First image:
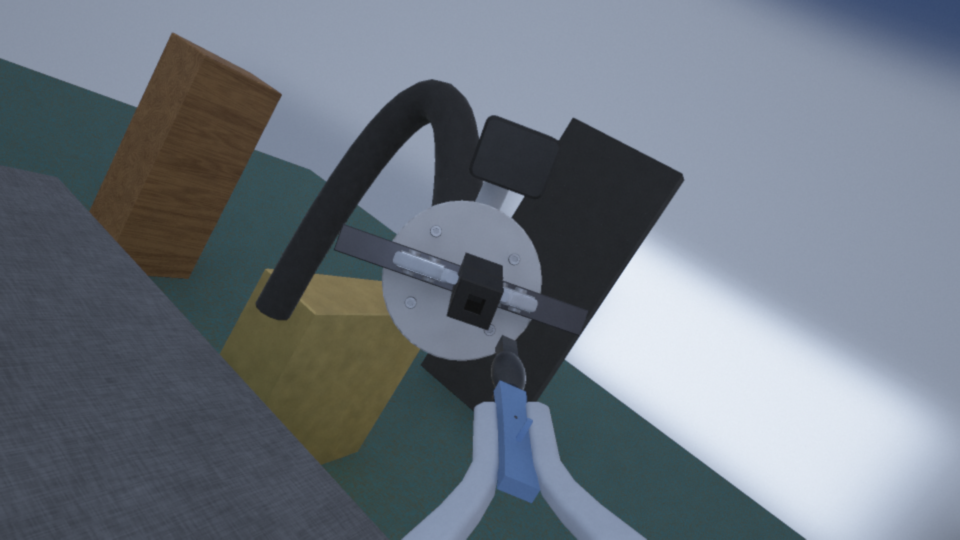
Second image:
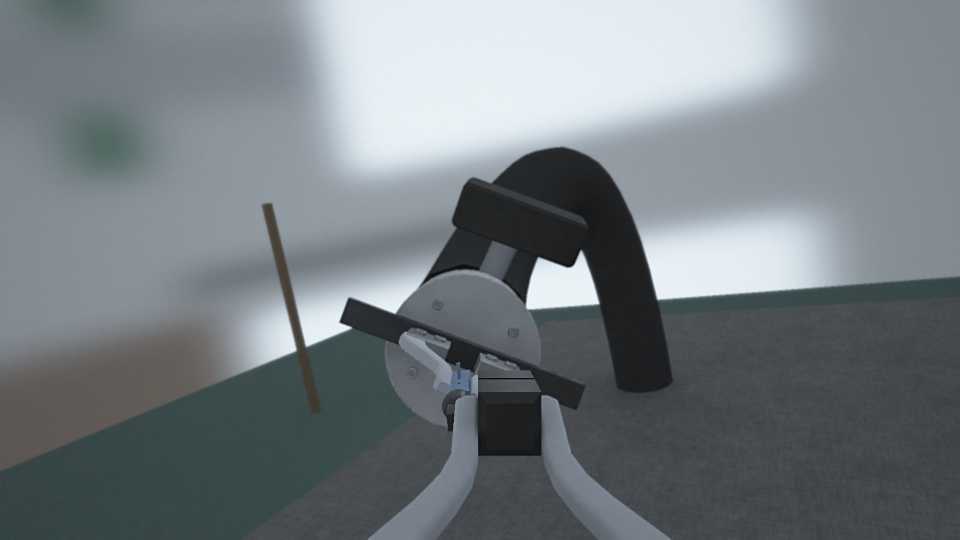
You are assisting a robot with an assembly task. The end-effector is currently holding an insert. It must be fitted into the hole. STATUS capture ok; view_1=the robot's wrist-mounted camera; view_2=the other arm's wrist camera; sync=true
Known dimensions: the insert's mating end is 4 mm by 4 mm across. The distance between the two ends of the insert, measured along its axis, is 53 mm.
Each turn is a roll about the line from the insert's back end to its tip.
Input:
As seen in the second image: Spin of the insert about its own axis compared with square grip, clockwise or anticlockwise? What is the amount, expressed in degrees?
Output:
26° anticlockwise
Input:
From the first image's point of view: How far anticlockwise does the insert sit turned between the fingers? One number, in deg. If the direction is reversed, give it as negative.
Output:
-26
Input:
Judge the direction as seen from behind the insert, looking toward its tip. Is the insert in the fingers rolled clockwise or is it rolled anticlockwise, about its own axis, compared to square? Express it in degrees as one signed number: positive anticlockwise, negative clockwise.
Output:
-26
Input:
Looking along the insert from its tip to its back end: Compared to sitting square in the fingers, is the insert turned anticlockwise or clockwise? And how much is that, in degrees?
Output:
26° anticlockwise
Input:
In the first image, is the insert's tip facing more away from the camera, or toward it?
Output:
Away
